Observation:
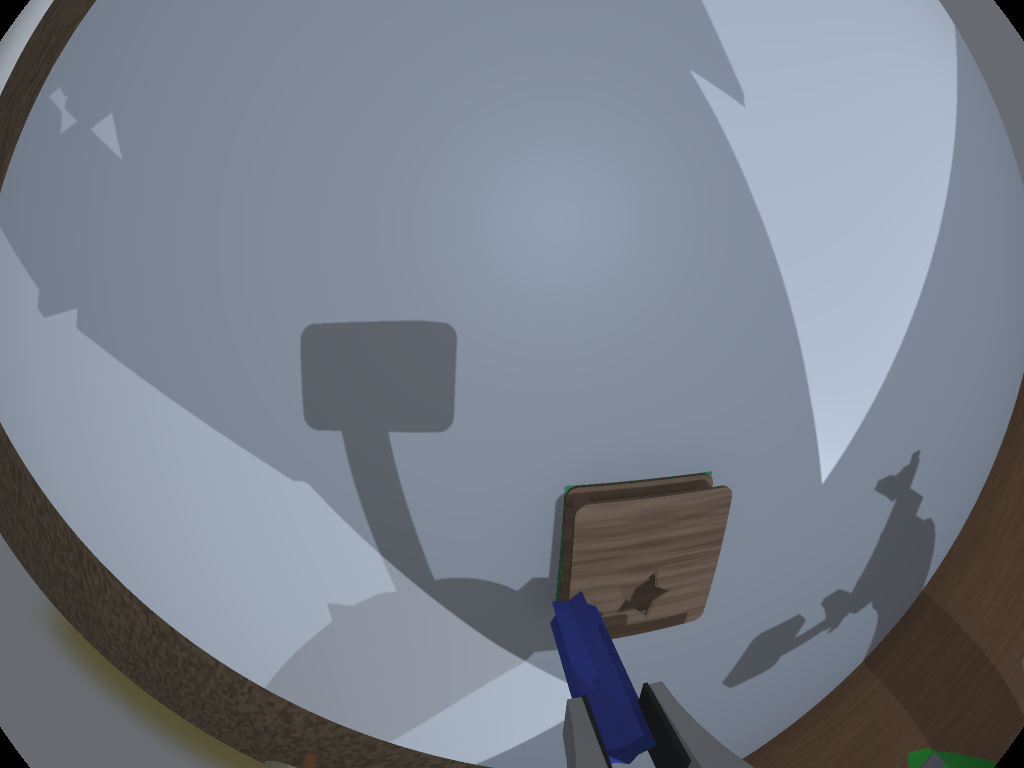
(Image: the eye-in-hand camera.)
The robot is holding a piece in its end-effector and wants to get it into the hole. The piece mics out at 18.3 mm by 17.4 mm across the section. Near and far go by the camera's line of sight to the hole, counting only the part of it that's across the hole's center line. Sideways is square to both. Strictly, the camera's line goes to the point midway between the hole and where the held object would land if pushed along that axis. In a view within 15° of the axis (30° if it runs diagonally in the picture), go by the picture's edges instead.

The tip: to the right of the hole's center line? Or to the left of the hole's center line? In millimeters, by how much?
26 mm left
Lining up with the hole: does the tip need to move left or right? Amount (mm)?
26 mm right
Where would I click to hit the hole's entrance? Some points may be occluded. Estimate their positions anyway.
[642, 597]
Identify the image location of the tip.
[571, 610]
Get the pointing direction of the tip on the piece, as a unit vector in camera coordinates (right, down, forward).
[-0.10, -0.15, 0.98]
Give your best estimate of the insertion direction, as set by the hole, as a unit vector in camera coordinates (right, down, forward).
[-0.08, -0.14, 0.99]
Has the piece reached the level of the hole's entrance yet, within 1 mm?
yes
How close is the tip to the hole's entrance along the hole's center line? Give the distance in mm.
0 mm
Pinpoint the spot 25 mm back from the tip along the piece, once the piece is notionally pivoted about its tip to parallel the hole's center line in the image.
[587, 657]
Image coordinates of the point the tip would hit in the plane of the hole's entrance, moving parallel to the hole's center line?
[571, 609]
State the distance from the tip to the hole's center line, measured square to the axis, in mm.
28
